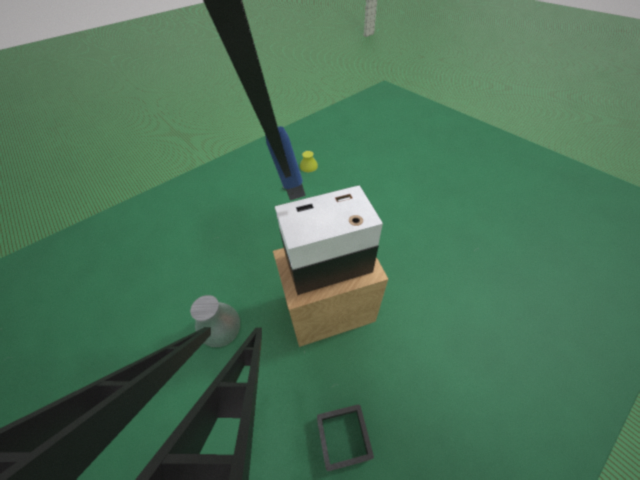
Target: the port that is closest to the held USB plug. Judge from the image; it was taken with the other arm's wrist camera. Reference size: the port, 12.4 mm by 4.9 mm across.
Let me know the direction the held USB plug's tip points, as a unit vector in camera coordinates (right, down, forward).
[0.21, 0.64, 0.74]

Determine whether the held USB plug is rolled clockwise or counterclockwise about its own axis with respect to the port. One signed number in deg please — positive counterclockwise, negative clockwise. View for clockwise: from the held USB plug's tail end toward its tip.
-5

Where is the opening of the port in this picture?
(304, 207)

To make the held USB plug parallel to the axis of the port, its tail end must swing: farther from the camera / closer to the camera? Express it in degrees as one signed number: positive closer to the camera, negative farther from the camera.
4

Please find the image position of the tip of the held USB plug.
(297, 196)

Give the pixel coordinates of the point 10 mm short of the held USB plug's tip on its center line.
(293, 186)

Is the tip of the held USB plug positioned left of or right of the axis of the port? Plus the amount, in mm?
4 mm left

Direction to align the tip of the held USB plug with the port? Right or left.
right

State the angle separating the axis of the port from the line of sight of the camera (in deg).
45

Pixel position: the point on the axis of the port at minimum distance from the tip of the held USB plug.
(303, 195)
